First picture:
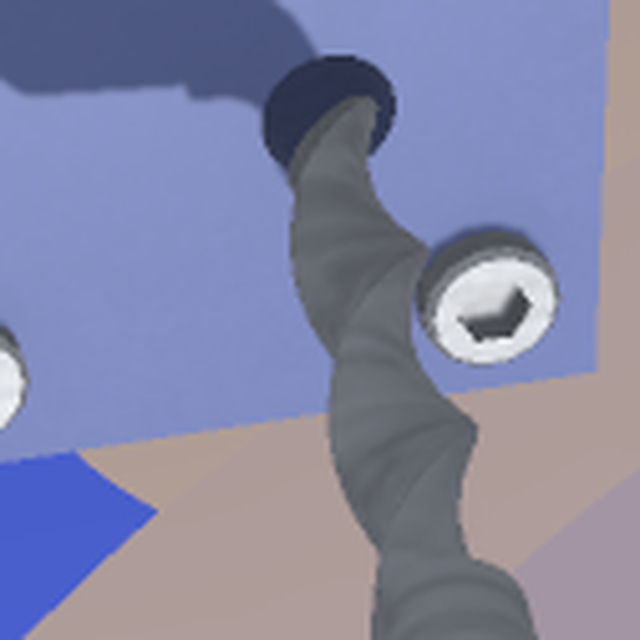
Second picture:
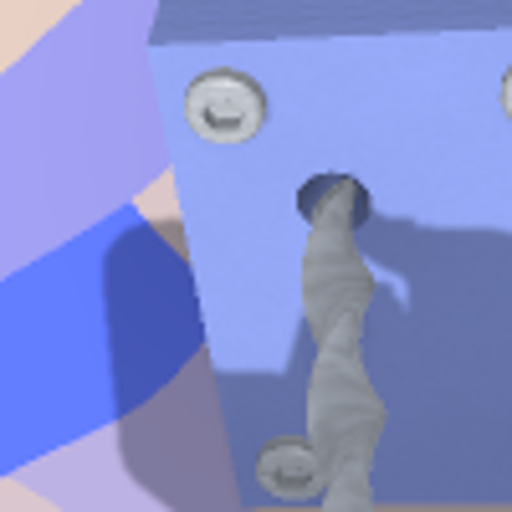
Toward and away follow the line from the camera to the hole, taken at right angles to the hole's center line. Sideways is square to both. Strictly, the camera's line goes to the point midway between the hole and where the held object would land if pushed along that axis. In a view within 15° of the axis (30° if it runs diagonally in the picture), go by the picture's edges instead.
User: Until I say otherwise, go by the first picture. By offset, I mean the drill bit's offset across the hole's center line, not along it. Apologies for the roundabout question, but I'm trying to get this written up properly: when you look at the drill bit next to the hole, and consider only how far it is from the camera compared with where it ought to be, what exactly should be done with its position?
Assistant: Move it closer to the camera
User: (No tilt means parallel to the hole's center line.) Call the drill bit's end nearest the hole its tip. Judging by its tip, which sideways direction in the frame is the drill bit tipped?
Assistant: Right
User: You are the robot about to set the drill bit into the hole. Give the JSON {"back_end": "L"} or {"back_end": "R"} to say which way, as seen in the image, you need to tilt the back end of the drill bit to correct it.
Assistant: {"back_end": "R"}
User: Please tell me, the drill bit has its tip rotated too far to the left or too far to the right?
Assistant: Too far to the right.
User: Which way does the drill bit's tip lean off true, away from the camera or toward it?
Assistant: Away
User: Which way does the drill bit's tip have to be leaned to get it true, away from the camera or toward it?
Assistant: Toward
